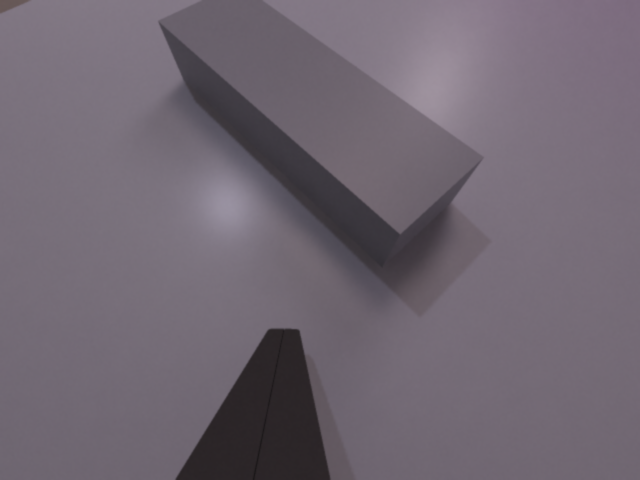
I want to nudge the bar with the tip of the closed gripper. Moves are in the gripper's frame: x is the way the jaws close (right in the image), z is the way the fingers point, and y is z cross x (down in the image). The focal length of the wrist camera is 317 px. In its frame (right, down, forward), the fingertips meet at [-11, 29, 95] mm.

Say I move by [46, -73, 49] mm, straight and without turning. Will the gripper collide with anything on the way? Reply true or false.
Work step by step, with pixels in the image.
Path of the gripper's tip: [284, 336] to [419, 90]
Height above the table: 7 mm to 23 mm
After 40 mm, a finger hits the bar at [359, 216].
Answer: true
